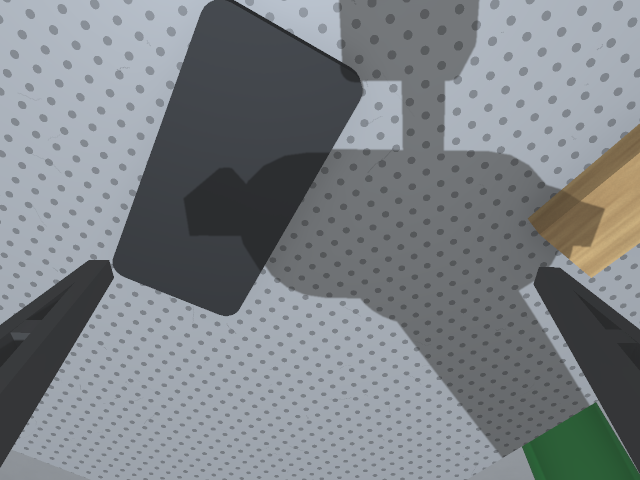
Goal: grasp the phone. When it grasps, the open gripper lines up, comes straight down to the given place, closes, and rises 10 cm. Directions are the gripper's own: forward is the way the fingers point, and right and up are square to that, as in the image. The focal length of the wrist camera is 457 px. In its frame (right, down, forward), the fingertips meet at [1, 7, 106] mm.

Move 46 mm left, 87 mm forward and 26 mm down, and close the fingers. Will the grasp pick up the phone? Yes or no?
No
